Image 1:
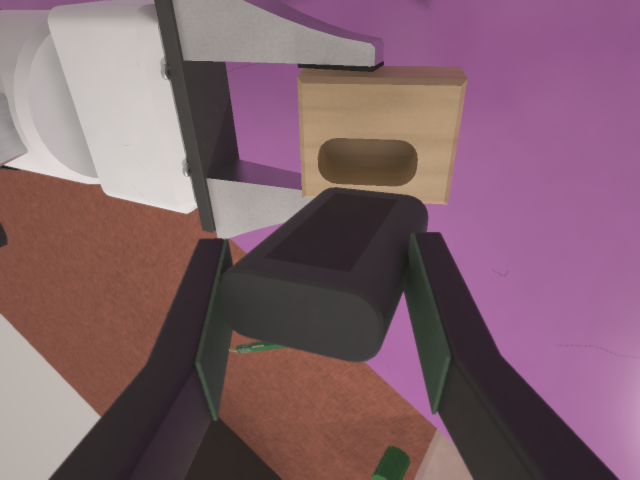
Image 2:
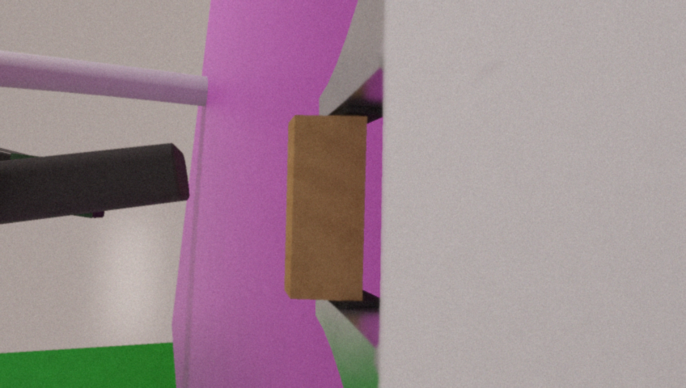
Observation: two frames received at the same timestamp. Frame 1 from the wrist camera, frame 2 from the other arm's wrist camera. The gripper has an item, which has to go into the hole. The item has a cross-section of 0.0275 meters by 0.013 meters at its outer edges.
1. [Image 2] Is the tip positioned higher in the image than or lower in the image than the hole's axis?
Higher

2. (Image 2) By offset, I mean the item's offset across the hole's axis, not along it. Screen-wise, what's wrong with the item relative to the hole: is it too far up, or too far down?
It's too far up on the screen.

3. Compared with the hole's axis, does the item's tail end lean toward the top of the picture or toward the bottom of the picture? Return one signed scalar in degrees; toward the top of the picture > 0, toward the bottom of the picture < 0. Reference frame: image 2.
-8.5

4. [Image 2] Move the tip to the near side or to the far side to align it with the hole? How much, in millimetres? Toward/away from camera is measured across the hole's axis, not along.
Near side, 2.2 mm

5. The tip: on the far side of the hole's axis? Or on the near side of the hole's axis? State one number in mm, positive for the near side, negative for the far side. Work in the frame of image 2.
-2.2

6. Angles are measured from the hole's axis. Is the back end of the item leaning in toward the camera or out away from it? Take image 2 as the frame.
toward
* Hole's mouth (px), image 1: (366, 162)
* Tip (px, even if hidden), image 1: (370, 216)
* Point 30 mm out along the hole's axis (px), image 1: (361, 212)
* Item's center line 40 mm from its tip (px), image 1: (308, 296)
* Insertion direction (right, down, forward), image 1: [0.14, -0.54, 0.83]
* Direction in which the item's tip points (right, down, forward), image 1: [0.35, -0.37, 0.86]
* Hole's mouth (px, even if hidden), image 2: (296, 182)
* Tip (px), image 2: (182, 173)
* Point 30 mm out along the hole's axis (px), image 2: (173, 179)
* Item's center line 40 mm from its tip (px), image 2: (3, 194)
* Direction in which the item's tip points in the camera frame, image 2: [0.97, -0.13, 0.20]
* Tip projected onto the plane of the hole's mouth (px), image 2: (298, 176)
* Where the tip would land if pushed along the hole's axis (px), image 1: (374, 168)

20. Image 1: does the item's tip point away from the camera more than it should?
yes

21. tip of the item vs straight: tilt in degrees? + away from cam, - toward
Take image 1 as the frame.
+8.5°

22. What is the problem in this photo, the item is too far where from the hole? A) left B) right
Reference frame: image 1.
B

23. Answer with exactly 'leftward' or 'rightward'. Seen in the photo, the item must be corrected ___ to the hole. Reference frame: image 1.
leftward
